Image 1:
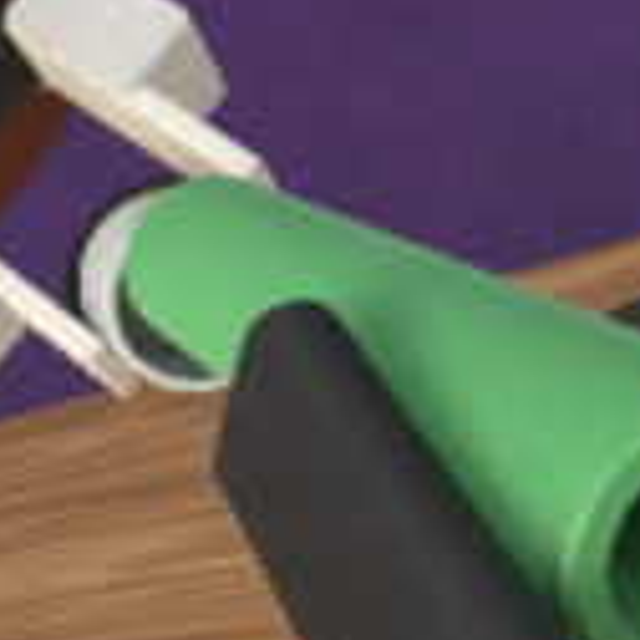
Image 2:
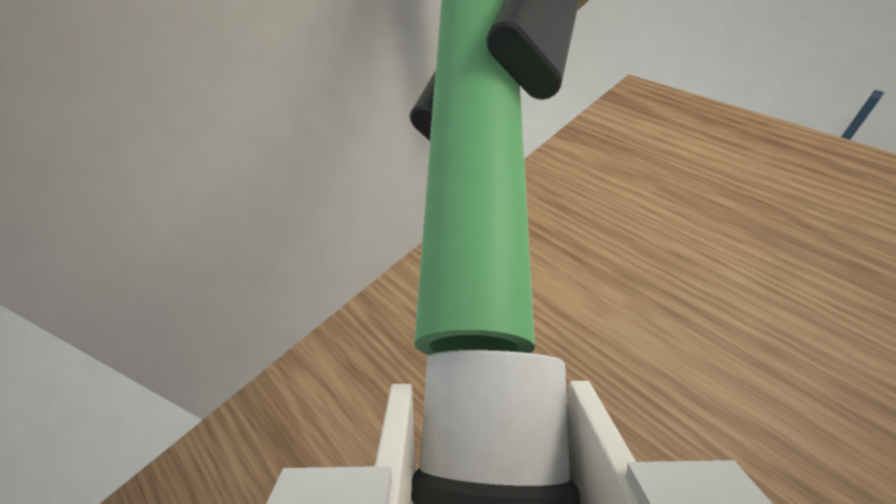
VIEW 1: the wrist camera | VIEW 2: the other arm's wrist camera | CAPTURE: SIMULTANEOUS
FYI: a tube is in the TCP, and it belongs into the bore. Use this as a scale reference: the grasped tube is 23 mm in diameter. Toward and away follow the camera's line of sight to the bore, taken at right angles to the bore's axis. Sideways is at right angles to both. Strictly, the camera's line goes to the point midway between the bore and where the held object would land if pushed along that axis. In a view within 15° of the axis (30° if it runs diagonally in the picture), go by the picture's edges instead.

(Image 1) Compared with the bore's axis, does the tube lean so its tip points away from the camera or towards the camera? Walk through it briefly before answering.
Tip at [209, 259]
50 mm back along its center line: [371, 350]
If it were straight, that would be at [322, 316]
The difference has a component of 61.2 px away from the camera
At about 9.42 px/mm, that's 61.2 / 9.42 = 6.5 mm
Its tail end leans asin(6.5 / 50) = 7° that way, so its tip points towards the camera
So: towards
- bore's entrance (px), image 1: [201, 297]
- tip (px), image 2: [473, 347]
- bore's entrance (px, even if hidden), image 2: [494, 359]
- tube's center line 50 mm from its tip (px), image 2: [476, 147]
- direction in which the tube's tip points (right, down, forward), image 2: [-0.04, 0.88, -0.47]
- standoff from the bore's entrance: 1.6 mm
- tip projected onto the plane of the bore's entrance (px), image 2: [473, 356]
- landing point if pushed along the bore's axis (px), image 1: [206, 258]
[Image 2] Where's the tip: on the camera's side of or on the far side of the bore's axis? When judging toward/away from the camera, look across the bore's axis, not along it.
camera's side
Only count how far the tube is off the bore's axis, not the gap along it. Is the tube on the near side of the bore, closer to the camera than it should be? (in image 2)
Yes
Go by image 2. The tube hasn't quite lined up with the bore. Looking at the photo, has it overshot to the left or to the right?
It has overshot to the left.
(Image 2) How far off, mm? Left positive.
4.1 mm
